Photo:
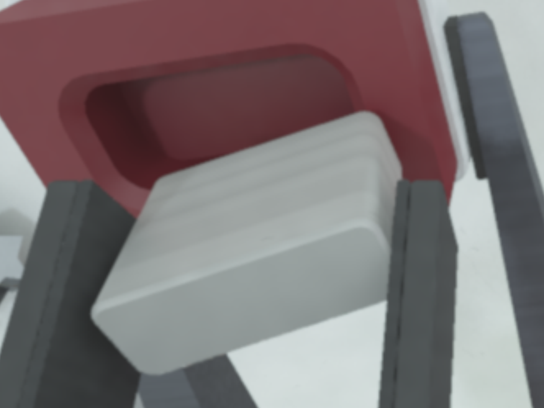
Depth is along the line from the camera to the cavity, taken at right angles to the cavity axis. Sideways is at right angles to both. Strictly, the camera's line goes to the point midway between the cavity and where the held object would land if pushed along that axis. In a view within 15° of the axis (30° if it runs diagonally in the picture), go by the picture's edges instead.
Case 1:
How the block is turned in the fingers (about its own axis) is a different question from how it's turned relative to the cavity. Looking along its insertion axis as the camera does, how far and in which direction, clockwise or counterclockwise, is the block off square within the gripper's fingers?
It's 15° counterclockwise off square in the fingers.
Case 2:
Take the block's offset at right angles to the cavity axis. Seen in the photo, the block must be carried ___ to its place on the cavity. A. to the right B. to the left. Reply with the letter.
B
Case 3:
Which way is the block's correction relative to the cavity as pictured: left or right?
Left
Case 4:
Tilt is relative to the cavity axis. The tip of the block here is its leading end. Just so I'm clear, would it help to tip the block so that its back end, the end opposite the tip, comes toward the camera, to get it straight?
No
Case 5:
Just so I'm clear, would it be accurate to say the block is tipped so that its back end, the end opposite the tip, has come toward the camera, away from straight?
Yes
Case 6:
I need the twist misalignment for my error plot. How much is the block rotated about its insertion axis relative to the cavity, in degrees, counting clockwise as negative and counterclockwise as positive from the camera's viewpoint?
6°
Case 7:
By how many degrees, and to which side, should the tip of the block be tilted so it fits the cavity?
8° to the right
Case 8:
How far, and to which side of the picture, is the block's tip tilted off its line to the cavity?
8° to the left
